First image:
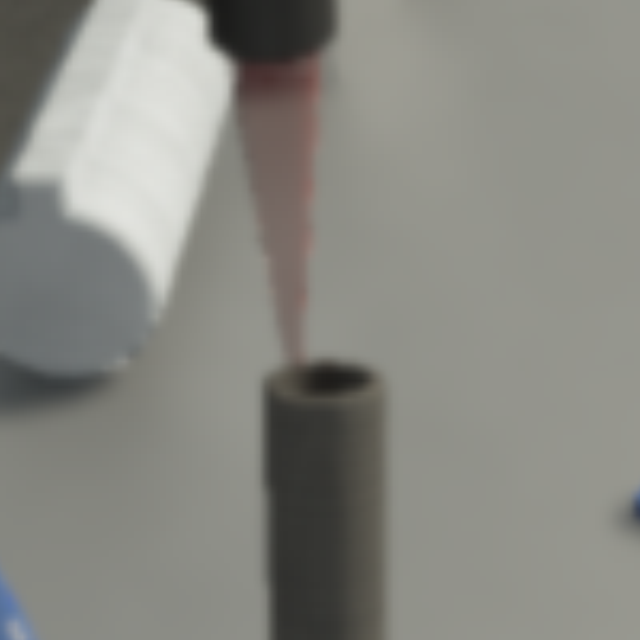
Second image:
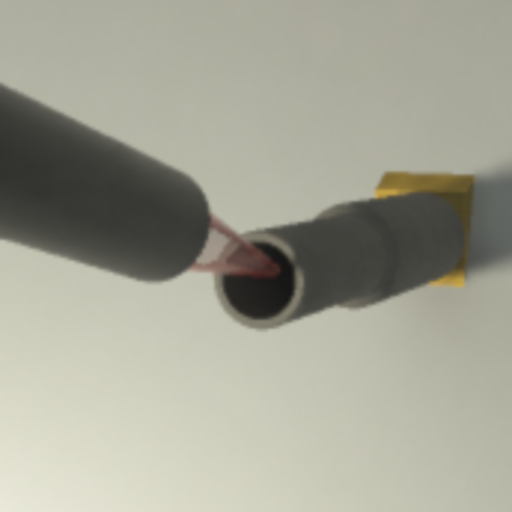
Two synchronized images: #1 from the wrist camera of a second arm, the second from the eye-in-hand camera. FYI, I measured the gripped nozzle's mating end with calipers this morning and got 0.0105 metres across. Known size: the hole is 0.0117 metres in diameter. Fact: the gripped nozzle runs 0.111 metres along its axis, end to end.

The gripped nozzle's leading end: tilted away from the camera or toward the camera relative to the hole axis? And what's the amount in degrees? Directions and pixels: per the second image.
away, 4 deg
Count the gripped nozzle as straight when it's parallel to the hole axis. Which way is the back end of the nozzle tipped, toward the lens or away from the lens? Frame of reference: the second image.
Toward the lens
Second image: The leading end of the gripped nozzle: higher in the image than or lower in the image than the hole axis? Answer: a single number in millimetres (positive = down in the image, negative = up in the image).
-0.9
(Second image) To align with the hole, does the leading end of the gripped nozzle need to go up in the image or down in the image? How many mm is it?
down, 0.9 mm
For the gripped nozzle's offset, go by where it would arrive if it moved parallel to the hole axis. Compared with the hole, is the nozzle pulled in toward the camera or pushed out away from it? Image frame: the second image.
Pulled in
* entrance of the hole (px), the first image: [323, 379]
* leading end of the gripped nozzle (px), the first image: [293, 361]
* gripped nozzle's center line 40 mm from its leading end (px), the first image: [272, 43]
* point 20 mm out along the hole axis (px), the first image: [321, 214]
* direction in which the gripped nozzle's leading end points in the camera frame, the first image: [-0.01, 0.77, 0.64]
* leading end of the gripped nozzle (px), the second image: [272, 270]
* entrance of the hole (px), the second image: [258, 280]
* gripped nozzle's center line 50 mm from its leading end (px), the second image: [124, 212]
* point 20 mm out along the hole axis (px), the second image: [205, 294]
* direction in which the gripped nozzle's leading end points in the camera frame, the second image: [0.36, 0.21, 0.91]
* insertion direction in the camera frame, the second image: [0.37, -0.01, 0.93]
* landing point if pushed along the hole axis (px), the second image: [278, 268]
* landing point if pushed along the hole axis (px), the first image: [294, 383]
